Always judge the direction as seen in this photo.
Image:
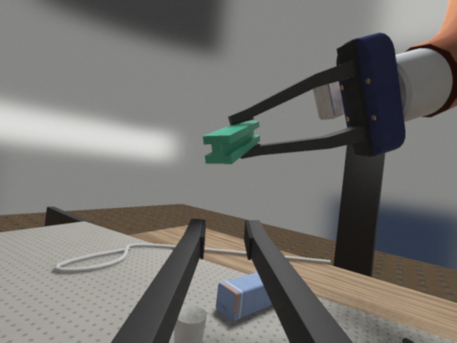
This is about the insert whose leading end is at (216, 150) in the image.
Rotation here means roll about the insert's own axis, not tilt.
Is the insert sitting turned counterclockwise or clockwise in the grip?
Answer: Clockwise
